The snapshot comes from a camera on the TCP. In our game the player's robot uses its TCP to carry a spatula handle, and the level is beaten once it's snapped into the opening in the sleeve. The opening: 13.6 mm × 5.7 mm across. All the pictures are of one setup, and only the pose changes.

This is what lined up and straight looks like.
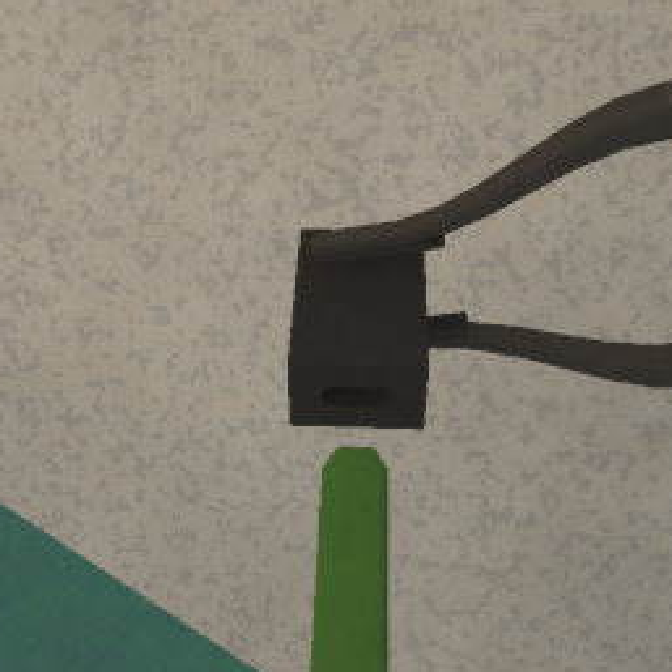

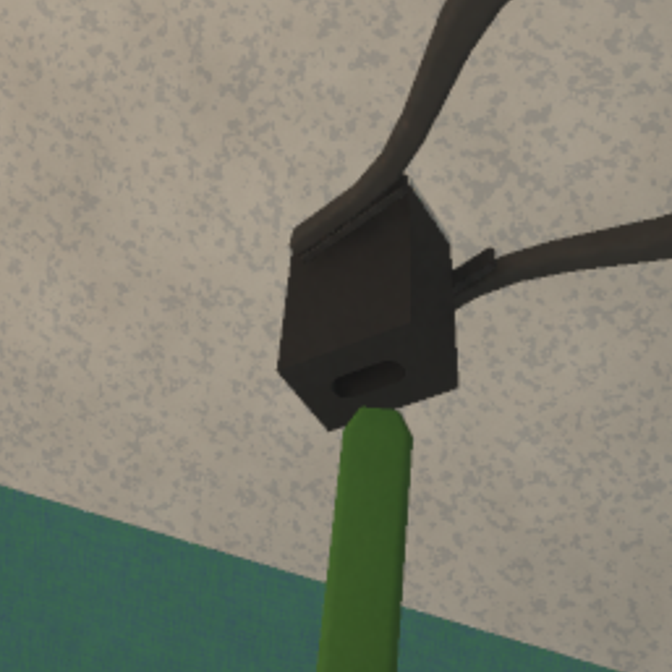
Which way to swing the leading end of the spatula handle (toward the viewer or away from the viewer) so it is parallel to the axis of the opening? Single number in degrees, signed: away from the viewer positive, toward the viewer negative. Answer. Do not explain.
+18

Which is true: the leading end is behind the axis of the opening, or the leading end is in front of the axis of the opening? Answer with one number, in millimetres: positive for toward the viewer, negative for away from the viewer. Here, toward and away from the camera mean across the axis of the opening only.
-1.2
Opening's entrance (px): x=367, y=379
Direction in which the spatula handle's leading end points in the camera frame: [0.10, -0.79, 0.61]

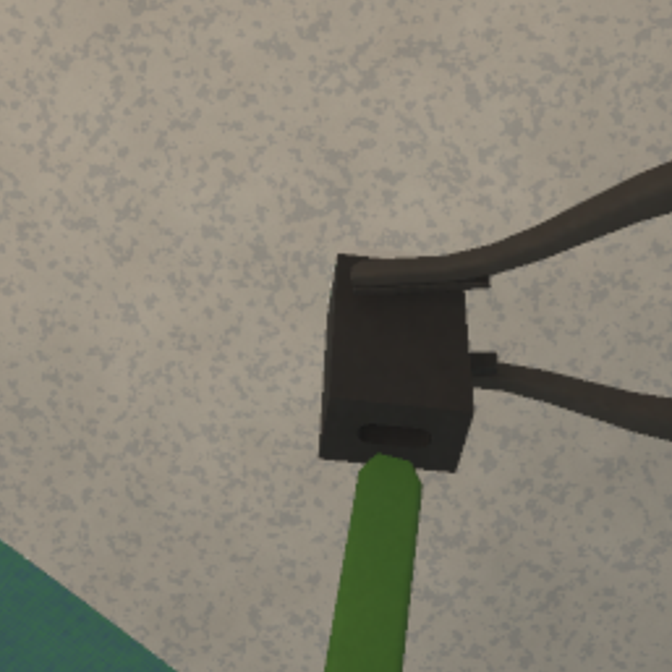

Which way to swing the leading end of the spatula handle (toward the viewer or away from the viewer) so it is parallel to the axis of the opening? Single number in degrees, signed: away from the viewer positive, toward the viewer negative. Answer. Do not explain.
-3

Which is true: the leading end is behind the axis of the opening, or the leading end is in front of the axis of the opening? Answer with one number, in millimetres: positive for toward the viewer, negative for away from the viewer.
-1.7
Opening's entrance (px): x=394, y=436
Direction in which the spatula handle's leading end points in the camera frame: [0.15, -0.54, 0.83]

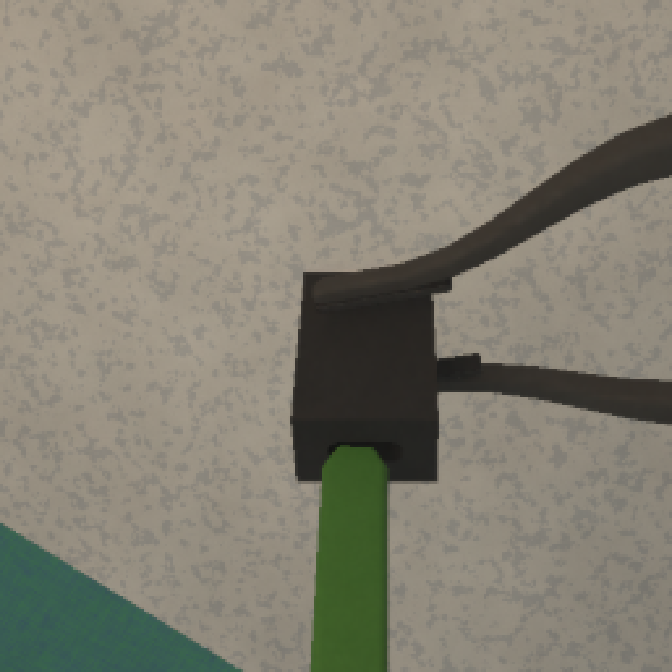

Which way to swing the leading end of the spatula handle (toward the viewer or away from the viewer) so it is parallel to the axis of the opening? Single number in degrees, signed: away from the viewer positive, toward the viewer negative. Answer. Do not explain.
0

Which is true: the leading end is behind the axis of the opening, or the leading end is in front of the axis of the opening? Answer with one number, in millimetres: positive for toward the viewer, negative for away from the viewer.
+1.1
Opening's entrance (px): x=365, y=452
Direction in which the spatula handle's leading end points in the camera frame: [0.03, -0.58, 0.81]
